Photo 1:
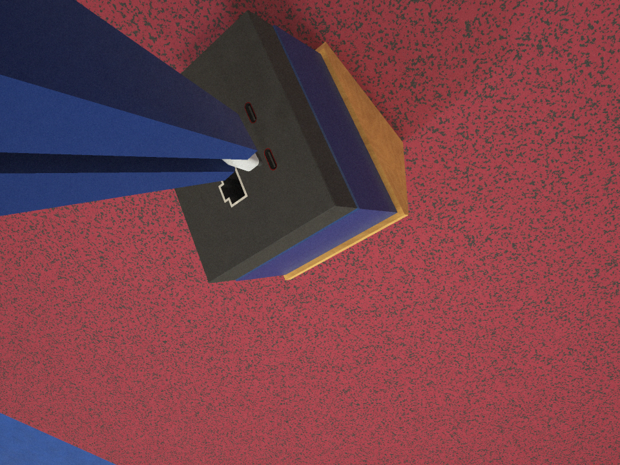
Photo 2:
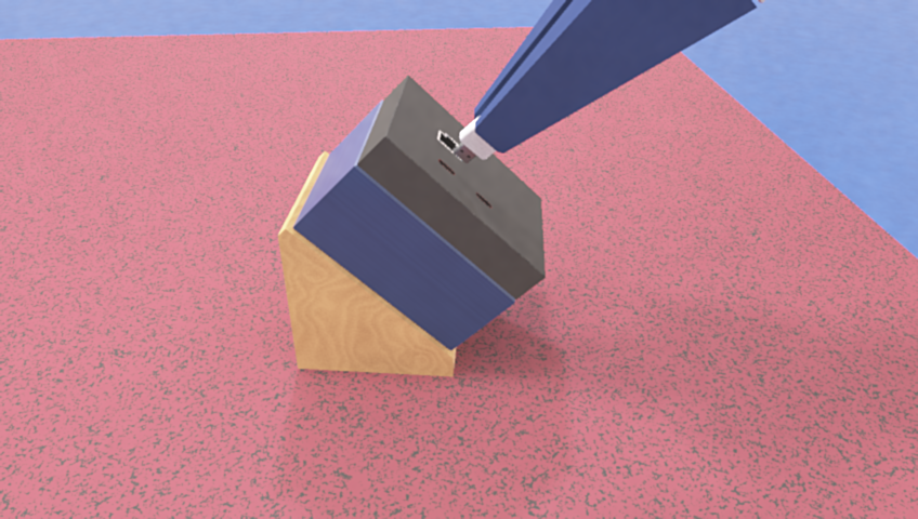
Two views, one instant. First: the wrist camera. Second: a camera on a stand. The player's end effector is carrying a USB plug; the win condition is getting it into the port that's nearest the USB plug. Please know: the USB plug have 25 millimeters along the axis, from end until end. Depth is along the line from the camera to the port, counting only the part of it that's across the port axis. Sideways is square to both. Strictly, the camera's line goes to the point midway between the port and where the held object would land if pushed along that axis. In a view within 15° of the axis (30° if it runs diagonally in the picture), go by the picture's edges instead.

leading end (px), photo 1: (256, 156)
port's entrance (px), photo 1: (270, 159)
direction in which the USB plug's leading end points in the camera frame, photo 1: [0.42, 0.06, 0.90]
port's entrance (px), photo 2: (446, 167)
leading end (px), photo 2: (459, 156)
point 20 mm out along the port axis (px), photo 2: (482, 134)
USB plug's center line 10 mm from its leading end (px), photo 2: (477, 142)
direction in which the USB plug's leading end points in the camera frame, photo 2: [-0.68, 0.50, 0.54]
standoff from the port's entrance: 6.6 mm
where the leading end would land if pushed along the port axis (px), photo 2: (448, 167)
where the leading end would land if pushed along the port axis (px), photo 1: (267, 158)
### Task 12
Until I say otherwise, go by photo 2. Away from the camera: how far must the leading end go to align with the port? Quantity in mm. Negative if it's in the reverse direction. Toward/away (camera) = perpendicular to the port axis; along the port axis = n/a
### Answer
-1.3
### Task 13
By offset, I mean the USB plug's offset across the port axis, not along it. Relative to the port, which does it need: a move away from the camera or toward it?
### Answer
toward
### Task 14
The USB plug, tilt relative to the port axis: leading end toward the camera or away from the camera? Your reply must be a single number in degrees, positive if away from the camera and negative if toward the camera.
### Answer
7
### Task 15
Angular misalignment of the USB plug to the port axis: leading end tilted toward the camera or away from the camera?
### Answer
away
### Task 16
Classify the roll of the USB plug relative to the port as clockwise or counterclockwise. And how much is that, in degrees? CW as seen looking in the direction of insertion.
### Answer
counterclockwise, 6 deg
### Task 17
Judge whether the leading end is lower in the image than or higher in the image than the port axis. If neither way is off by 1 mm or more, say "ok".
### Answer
ok
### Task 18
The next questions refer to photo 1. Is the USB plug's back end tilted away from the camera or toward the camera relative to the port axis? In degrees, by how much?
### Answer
toward, 5 deg
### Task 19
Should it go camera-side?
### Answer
Yes.
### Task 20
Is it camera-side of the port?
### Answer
No.
